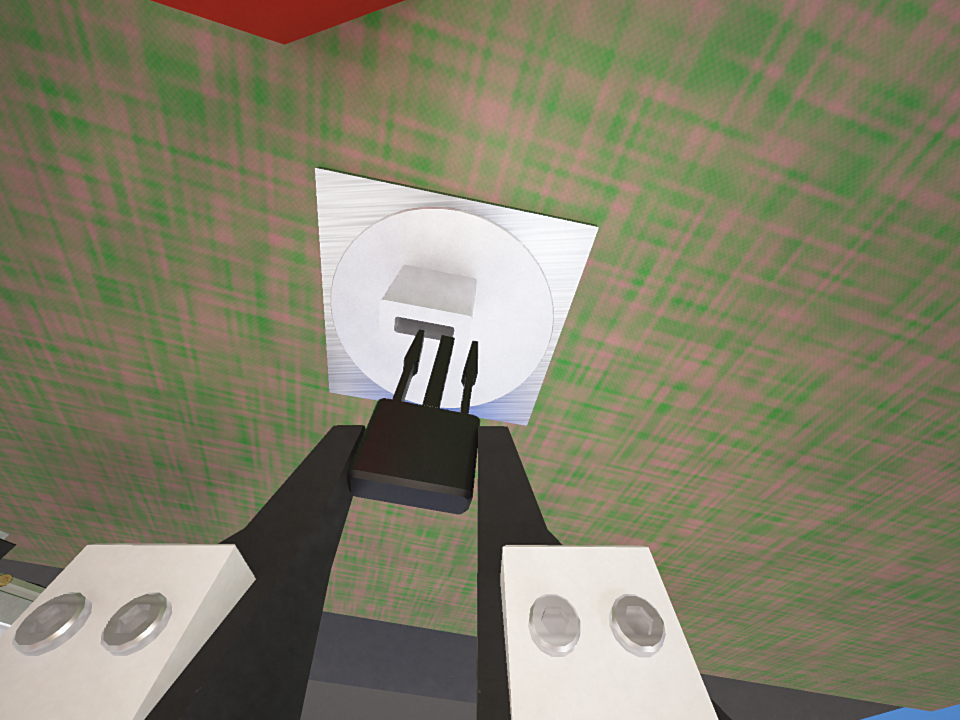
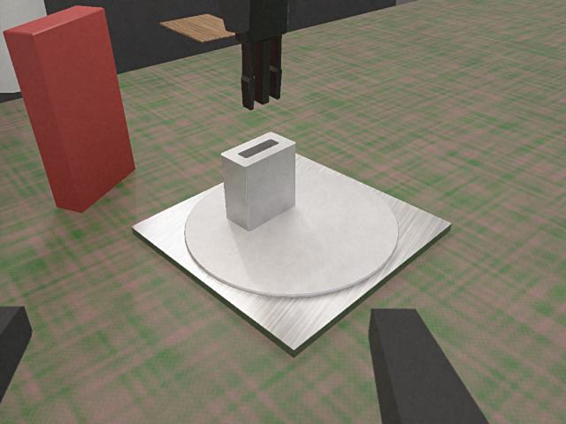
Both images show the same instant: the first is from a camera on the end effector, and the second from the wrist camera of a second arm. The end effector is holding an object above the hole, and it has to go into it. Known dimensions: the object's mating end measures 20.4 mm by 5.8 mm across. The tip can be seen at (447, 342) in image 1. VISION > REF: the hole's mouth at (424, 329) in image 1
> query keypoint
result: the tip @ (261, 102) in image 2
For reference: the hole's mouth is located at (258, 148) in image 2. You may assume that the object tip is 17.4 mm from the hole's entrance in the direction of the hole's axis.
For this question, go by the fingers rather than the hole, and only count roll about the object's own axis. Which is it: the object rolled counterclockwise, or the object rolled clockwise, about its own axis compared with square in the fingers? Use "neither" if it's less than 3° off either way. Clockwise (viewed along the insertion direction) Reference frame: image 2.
clockwise

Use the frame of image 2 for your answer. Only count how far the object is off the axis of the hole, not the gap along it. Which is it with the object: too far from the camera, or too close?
Too far from the camera, 11.7 mm.

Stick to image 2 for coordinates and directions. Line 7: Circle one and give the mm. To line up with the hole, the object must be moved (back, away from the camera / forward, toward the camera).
Forward, toward the camera, 11.7 mm

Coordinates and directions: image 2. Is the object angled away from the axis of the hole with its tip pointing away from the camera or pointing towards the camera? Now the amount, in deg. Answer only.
away, 4°

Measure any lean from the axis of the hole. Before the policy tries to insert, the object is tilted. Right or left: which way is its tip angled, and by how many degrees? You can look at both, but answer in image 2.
Left, 2 degrees
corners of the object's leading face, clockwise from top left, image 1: (418, 329), (478, 341), (475, 356), (416, 344)
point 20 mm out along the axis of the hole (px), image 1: (412, 361)
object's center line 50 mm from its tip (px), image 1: (409, 492)
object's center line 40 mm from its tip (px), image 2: (262, 12)
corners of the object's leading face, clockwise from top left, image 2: (242, 106), (271, 94), (280, 98), (250, 110)
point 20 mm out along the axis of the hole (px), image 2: (257, 107)
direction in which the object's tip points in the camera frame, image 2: [-0.03, 0.78, 0.62]
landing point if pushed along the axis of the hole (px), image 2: (262, 136)
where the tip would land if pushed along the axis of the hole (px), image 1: (453, 316)
